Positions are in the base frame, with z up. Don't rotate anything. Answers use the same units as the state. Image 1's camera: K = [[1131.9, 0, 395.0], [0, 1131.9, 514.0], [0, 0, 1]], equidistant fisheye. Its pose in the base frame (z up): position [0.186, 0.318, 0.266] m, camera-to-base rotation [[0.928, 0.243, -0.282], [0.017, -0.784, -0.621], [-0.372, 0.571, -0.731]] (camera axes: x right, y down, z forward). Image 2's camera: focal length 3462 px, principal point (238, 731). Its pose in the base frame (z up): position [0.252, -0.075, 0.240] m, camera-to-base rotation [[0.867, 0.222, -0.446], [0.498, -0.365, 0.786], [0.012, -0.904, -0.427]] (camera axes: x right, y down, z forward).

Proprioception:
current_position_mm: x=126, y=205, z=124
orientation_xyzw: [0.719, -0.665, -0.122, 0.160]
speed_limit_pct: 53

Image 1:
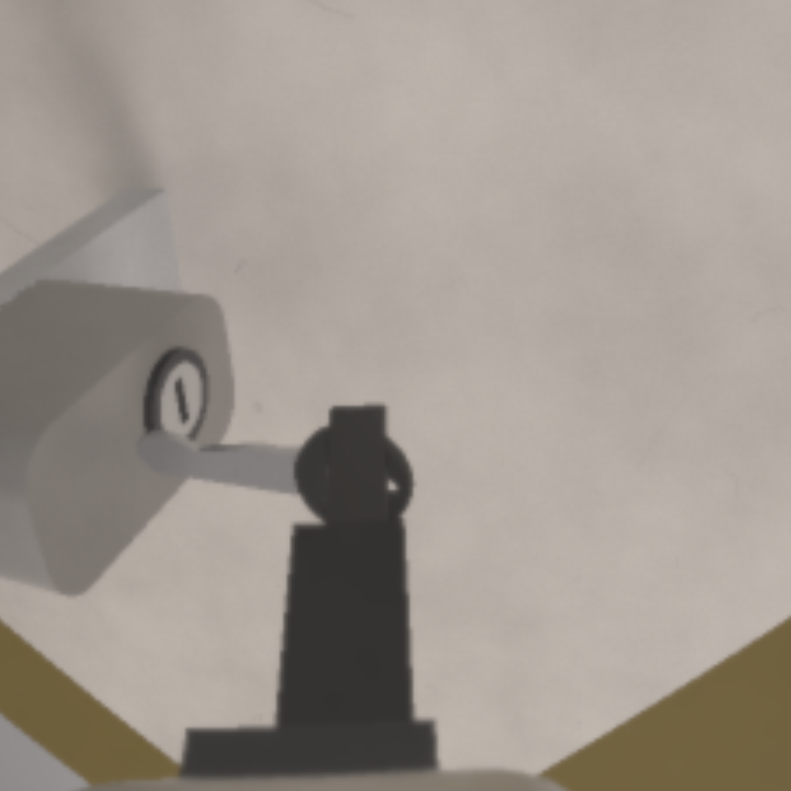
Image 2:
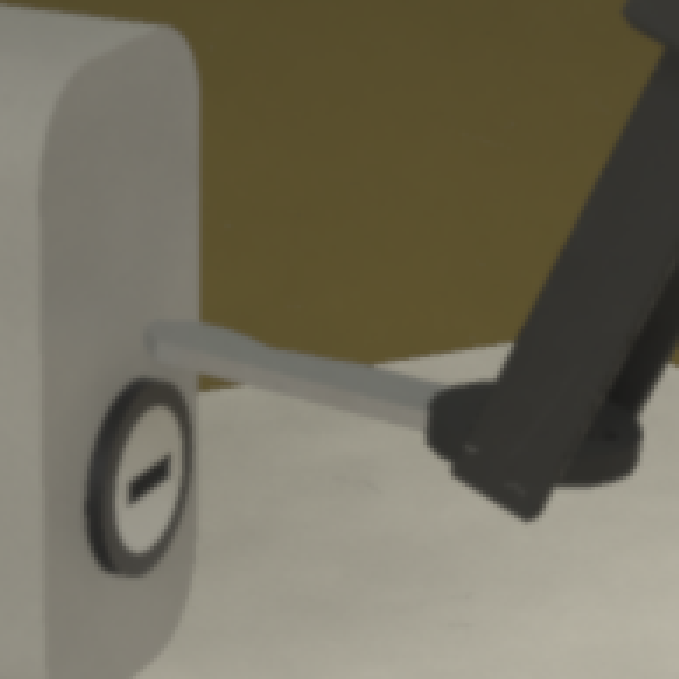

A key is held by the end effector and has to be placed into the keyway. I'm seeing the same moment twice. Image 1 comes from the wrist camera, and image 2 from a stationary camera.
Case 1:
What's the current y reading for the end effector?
205
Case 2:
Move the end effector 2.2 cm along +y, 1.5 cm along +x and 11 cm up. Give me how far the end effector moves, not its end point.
x=15, y=22, z=110
